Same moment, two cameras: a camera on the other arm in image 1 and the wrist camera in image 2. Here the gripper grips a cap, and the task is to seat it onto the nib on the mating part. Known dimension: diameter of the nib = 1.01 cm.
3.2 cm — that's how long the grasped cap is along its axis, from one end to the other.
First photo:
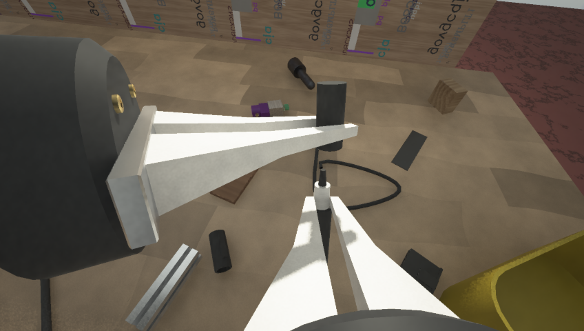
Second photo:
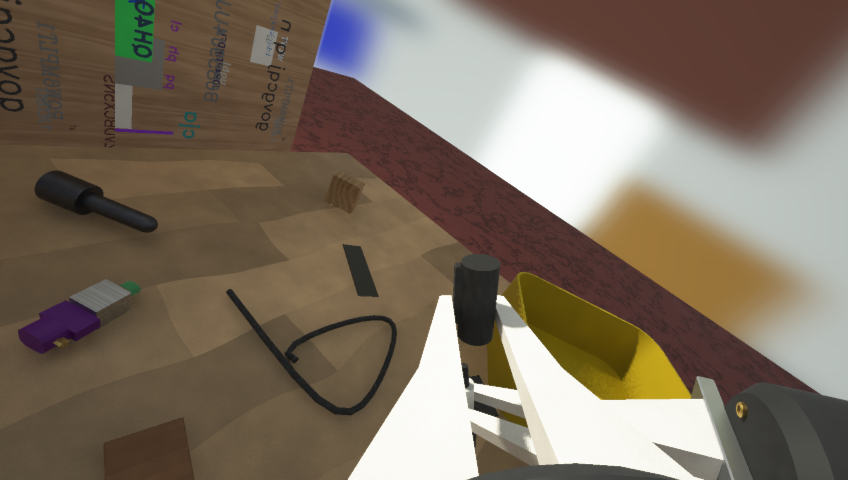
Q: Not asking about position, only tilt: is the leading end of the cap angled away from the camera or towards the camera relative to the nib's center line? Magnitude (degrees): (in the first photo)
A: 2 degrees away
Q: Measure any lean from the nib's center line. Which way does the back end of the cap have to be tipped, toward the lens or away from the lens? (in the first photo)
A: Away from the lens
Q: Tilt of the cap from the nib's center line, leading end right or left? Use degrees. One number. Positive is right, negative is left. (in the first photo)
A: 1
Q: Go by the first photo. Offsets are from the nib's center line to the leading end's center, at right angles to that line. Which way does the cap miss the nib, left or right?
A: right
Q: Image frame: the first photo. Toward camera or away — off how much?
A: 2.9 mm toward the camera.
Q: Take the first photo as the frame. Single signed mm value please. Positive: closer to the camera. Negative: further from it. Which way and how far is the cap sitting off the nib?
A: 2.9
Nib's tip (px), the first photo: [323, 169]
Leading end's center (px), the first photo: [328, 146]
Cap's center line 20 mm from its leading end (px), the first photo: [330, 108]
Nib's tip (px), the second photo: [464, 365]
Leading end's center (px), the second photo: [474, 334]
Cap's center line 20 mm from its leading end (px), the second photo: [478, 291]
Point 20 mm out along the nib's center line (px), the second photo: [466, 324]
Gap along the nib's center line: 15.0 mm
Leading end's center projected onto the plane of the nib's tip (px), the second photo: [473, 365]
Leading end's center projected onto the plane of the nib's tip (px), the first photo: [327, 172]
